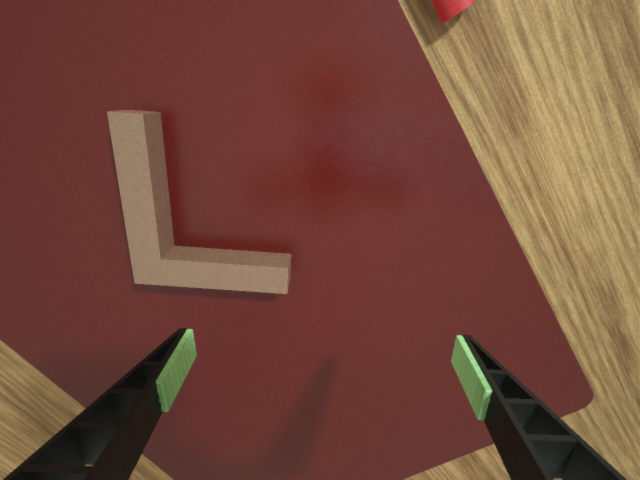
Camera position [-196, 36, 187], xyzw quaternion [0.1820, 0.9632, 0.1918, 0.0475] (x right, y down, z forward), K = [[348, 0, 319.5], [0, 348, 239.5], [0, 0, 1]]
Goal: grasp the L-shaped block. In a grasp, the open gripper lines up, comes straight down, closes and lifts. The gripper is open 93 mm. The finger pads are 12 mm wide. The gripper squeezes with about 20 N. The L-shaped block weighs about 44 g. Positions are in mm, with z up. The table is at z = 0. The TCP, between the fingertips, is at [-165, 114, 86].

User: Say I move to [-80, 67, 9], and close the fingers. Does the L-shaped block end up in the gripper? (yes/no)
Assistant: yes

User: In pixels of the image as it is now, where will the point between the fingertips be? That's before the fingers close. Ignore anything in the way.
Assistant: [153, 233]

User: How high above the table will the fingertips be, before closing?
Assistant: 9 mm
